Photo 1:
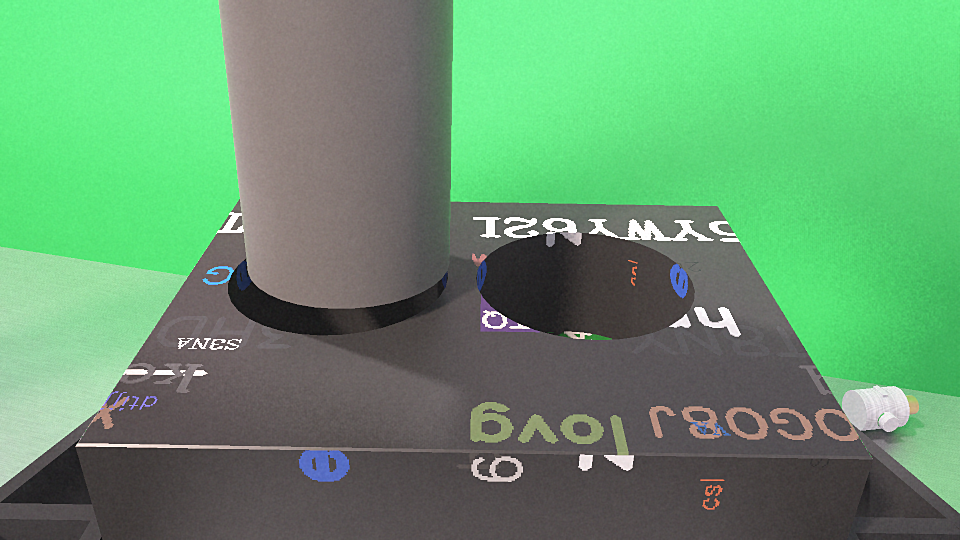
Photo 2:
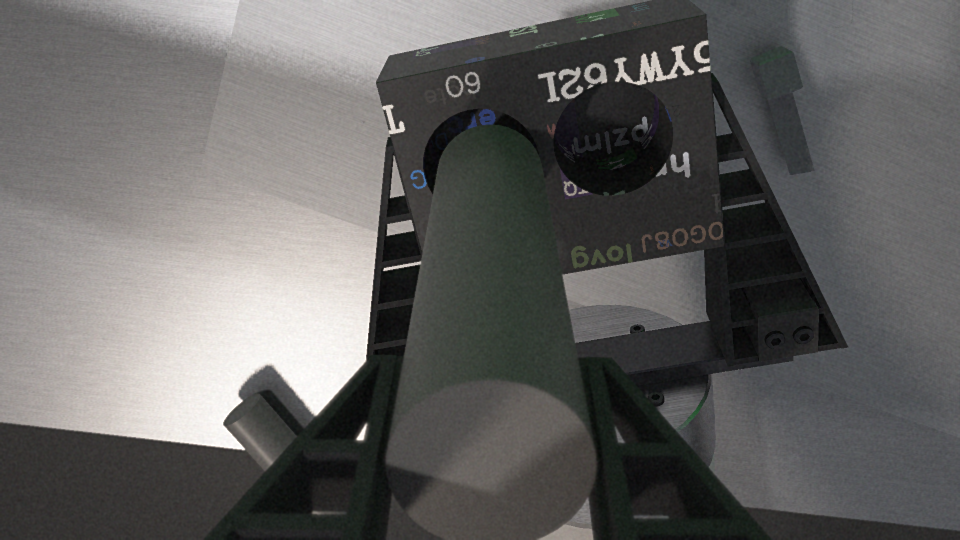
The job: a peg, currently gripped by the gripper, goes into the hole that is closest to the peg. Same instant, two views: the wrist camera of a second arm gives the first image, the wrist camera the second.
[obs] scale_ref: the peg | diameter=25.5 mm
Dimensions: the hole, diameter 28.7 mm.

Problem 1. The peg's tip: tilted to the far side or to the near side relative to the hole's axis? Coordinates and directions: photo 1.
near side

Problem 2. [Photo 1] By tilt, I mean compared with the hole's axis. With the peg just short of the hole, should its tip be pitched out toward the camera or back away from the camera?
Back away from the camera

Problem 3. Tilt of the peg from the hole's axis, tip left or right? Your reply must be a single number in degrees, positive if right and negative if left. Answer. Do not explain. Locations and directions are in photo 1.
-1

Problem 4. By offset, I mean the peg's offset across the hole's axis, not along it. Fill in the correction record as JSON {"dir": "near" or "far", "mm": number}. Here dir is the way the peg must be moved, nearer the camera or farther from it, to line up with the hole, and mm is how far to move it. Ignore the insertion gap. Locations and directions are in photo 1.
{"dir": "far", "mm": 2}

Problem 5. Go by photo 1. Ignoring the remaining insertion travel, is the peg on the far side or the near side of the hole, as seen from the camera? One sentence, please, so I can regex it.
It is on the near side.

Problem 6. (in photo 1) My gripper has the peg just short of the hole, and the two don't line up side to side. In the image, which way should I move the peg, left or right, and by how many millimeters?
Left, 1 mm
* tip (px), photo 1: (350, 260)
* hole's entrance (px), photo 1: (339, 275)
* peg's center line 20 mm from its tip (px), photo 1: (343, 106)
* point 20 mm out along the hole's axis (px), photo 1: (328, 130)
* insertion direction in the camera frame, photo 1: [-0.02, 0.88, 0.48]
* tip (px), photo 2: (490, 176)
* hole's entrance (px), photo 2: (481, 165)
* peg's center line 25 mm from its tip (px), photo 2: (490, 214)
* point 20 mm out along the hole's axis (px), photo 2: (479, 197)
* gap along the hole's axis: 3 mm
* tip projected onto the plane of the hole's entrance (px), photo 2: (490, 171)
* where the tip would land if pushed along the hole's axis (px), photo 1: (351, 282)

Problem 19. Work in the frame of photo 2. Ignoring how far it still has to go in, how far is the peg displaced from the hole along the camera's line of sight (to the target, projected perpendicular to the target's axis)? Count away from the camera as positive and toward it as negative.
+1 mm

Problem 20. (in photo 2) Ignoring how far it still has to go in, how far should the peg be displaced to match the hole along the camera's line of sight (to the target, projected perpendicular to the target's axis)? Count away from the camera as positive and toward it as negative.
-1 mm

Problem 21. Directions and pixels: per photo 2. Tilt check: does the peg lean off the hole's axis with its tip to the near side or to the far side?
far side

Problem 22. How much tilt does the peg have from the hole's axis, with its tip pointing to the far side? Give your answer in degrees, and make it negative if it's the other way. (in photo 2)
+2
